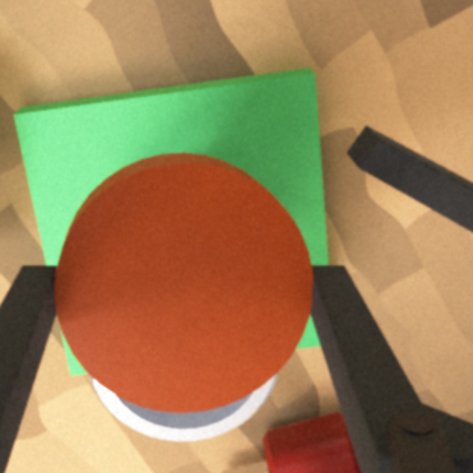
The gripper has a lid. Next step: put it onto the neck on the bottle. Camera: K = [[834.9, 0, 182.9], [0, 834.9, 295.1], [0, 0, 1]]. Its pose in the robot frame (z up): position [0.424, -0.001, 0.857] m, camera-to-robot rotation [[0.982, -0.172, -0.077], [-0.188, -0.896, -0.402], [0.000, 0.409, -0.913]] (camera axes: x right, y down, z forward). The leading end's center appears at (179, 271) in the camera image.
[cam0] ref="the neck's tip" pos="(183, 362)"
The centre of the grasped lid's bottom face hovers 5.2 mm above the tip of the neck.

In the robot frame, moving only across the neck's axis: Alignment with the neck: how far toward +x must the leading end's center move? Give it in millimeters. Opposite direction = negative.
-4.0
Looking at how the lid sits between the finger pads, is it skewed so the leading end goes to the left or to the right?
Left
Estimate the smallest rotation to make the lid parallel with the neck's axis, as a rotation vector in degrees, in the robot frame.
[7, -5, 0]
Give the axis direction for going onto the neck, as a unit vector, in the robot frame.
[0.00, 0.00, -1.00]
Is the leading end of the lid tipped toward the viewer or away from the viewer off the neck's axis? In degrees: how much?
8.0° away
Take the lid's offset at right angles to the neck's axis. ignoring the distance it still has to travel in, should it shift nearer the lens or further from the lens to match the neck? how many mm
further from the lens, 25.3 mm
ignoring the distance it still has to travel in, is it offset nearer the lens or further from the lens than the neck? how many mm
nearer the lens, 25.3 mm
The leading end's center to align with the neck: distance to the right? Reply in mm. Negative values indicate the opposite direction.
+0.9
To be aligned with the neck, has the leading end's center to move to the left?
No
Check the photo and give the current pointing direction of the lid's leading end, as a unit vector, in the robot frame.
[-0.09, -0.12, -0.99]
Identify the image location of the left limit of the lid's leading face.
(61, 272)
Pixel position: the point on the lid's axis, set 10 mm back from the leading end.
(182, 283)
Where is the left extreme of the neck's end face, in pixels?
(90, 361)
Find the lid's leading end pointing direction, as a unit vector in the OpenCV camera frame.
[-0.06, -0.28, 0.96]
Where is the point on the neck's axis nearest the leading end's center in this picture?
(183, 373)
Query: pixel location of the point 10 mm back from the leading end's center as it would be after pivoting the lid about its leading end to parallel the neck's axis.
(179, 289)
